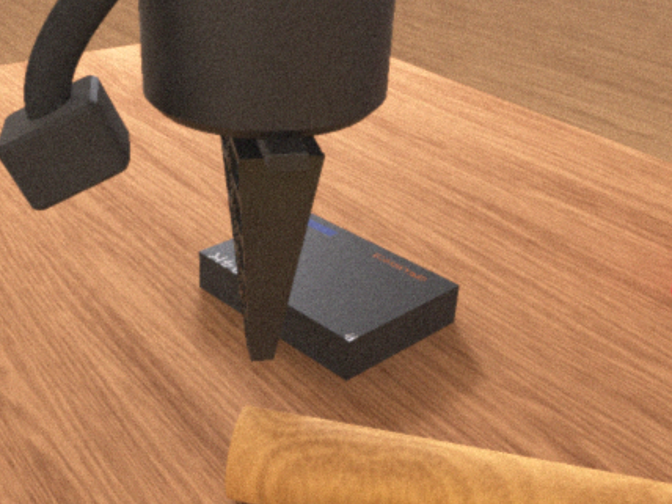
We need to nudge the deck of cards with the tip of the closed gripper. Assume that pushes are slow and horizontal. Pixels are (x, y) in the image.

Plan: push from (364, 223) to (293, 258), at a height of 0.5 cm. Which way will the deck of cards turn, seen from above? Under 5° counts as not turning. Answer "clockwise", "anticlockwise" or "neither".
anticlockwise

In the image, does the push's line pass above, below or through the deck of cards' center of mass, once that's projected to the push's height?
Above it

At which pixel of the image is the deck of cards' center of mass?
(324, 286)
